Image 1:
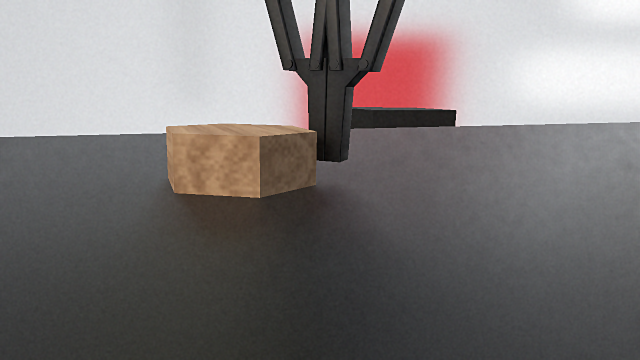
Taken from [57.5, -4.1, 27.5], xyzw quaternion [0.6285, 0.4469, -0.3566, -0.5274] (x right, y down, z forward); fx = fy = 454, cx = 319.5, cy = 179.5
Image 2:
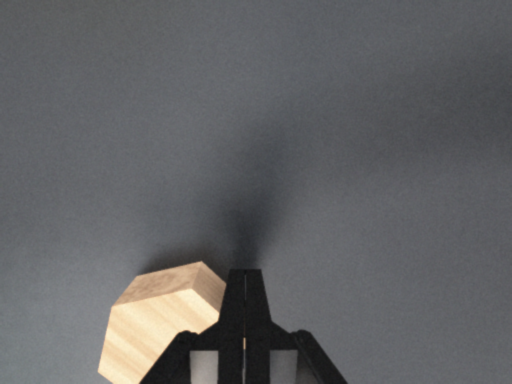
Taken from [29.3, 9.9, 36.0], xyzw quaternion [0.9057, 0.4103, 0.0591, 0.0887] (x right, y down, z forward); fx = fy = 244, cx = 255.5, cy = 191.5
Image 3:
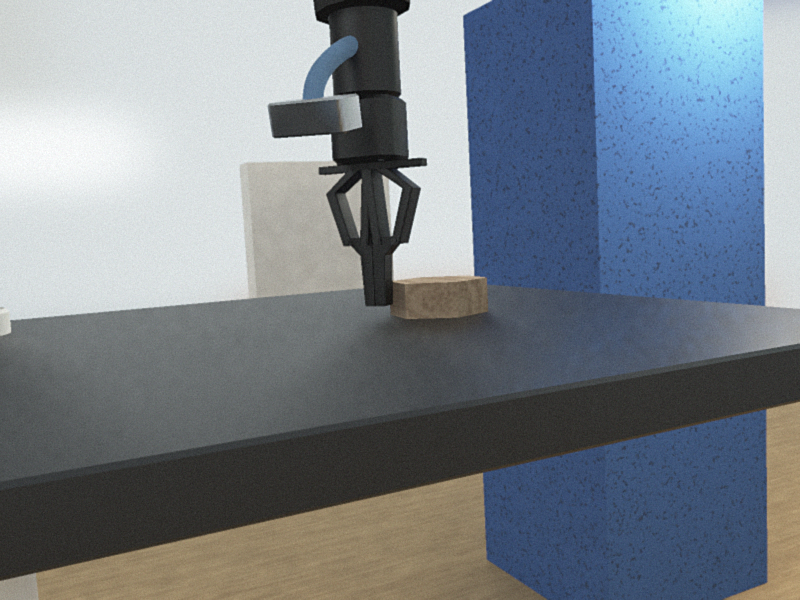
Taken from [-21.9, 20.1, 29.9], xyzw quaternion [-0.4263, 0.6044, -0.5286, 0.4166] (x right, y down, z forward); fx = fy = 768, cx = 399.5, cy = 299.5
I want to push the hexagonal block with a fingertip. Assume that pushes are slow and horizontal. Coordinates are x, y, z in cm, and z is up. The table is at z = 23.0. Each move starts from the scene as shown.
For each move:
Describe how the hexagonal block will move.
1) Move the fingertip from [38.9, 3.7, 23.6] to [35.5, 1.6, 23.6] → It slides, and turns counterclockwise by about 15° (seen from above).
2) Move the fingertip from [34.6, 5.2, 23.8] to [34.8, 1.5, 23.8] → It slides along with almost no turn.
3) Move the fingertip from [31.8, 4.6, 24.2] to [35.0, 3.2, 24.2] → It slides, and turns clockwise by about 20° (seen from above).
